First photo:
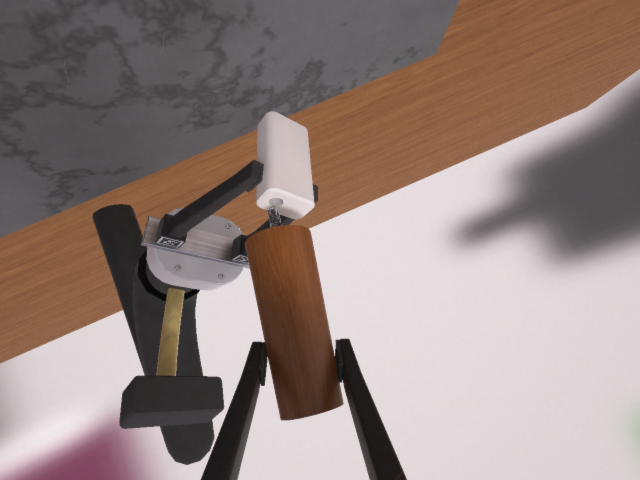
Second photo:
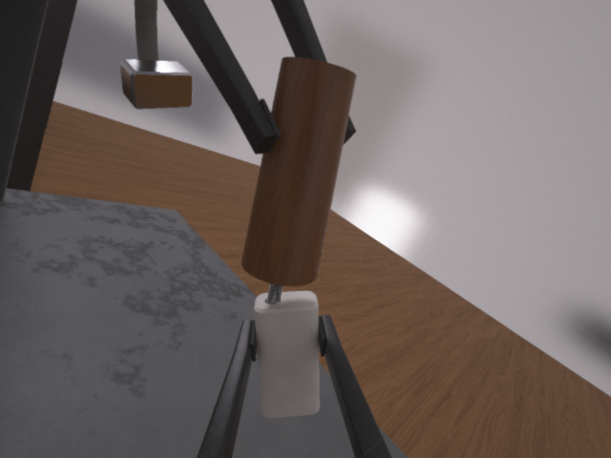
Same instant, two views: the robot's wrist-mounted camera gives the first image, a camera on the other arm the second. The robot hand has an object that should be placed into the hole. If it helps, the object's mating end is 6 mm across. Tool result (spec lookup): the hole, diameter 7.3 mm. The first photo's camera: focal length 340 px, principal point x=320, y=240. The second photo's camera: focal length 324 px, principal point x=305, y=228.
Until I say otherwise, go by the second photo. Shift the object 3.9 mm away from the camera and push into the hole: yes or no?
No. Swing the object's rear end 13° left and 4° away from the camera, pivoting on its tip. Then make that move, and guide it straight in.
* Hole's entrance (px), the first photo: x=275, y=202
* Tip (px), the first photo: x=272, y=209
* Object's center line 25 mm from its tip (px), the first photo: x=281, y=255
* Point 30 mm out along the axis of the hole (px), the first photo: x=277, y=255
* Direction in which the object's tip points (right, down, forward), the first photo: [-0.22, -0.92, 0.33]
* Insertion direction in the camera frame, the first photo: [-0.08, -0.86, 0.50]
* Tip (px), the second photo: x=273, y=300
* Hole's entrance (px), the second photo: x=272, y=300
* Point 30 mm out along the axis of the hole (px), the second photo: x=269, y=236
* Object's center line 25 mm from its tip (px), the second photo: x=283, y=248
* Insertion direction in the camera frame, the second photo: [0.02, 0.97, 0.26]
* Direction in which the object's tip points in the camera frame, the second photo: [-0.20, 0.93, 0.29]
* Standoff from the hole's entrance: 1.9 mm
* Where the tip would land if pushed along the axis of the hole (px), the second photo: x=273, y=304
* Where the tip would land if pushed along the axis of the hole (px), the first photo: x=272, y=206
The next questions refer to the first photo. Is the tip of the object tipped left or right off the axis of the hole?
Left
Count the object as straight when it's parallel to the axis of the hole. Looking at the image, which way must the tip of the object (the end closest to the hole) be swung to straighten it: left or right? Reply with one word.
right
